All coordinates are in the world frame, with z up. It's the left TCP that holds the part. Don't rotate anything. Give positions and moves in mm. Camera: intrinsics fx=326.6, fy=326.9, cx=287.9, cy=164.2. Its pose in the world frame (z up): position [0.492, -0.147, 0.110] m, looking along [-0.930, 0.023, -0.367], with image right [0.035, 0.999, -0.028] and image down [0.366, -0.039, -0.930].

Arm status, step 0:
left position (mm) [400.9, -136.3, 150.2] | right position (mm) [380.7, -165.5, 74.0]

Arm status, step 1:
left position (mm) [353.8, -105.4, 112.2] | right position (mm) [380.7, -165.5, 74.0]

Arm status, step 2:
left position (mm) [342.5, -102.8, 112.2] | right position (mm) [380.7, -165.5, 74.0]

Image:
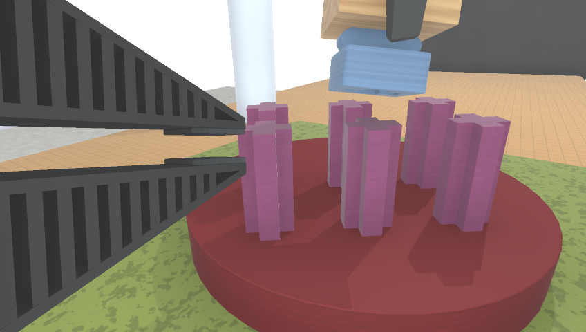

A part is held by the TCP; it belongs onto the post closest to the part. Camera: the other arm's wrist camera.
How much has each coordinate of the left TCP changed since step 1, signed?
[-11.3, 2.6, 0.0]
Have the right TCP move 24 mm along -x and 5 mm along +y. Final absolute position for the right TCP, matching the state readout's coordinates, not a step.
[356.7, -160.5, 74.0]
